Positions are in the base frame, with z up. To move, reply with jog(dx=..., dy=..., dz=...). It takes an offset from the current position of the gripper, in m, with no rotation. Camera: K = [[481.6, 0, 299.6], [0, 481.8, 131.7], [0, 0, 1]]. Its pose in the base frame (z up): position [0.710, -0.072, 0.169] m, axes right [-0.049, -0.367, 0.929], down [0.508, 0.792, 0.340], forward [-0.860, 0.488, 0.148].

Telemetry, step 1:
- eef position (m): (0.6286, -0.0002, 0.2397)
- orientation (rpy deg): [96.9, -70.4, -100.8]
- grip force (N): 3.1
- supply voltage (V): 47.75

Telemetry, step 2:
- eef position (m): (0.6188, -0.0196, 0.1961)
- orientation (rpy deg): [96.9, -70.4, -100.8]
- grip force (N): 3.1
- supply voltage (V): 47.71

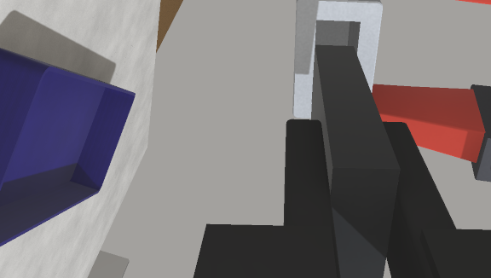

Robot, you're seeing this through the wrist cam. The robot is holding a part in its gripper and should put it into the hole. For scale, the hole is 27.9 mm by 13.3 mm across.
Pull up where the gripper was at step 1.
(0.6286, -0.0002, 0.2397)
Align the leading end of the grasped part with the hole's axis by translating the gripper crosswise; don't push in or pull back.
jog(dx=0.0000, dy=-0.0030, dz=0.0005)
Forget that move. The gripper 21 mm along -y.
jog(dx=0.0000, dy=-0.0210, dz=0.0000)
